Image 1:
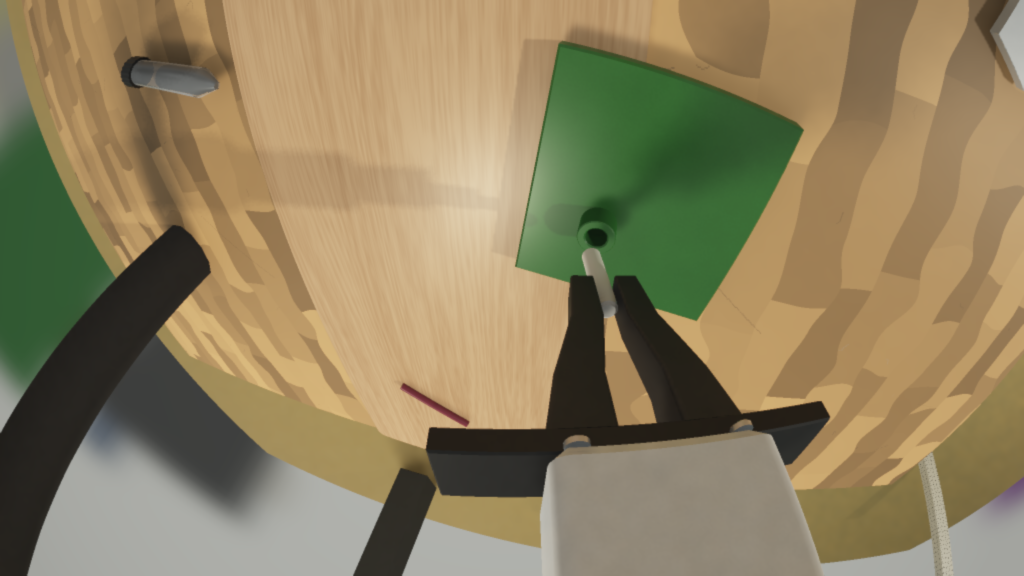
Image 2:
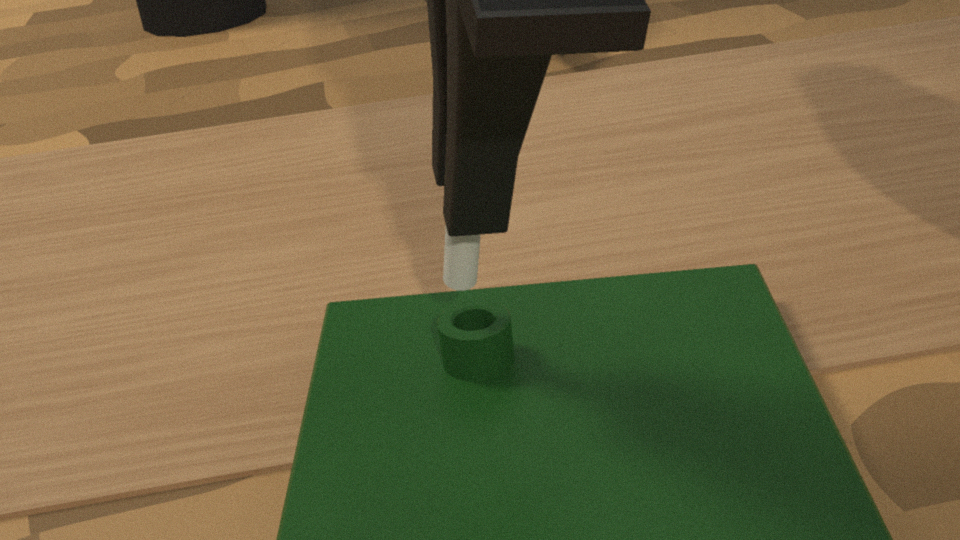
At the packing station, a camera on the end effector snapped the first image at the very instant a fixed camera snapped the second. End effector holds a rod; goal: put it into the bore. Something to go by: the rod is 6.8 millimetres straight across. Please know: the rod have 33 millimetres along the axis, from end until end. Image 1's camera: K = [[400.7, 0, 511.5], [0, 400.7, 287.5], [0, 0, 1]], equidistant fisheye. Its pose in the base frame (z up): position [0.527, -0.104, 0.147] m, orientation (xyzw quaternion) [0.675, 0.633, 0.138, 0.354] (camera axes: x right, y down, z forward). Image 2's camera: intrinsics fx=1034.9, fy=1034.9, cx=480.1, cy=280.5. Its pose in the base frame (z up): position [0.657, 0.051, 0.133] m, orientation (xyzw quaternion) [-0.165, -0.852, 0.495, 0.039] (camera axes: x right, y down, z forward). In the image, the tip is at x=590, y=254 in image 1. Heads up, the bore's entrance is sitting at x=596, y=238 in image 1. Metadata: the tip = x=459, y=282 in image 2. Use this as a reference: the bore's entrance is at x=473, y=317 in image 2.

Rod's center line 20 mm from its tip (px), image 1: x=600, y=286
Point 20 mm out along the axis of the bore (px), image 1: x=590, y=271
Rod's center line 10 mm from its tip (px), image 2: x=462, y=245
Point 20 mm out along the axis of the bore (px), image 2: x=463, y=230
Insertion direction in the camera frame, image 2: [0.10, 0.86, 0.51]
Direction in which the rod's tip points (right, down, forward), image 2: [-0.06, 0.71, 0.70]
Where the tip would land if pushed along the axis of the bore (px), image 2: x=464, y=316
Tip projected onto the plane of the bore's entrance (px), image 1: x=593, y=241

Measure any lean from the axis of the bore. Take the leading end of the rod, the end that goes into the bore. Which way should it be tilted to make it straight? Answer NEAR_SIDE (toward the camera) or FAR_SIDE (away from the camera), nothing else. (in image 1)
NEAR_SIDE

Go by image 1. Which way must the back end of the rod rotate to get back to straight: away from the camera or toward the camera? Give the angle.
Away from the camera, 7°

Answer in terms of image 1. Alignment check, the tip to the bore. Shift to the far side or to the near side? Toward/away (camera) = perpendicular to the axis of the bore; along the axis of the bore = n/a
Near side

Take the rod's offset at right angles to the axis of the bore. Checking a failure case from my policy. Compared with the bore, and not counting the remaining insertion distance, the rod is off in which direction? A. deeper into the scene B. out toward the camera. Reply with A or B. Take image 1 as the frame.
A

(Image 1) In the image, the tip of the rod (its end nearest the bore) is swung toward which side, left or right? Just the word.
left

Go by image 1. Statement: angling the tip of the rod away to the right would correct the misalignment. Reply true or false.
true

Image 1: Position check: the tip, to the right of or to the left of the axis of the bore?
Left

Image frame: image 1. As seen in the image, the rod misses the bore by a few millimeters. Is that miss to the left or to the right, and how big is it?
To the left, 1 mm

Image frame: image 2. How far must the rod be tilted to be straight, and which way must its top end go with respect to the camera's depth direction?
15 degrees, top end away from the camera

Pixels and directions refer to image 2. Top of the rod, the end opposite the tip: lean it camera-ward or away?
Away

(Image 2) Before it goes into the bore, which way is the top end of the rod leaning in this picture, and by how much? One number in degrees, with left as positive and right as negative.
-8°

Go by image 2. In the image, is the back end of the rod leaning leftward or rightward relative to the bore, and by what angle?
Rightward, 8°
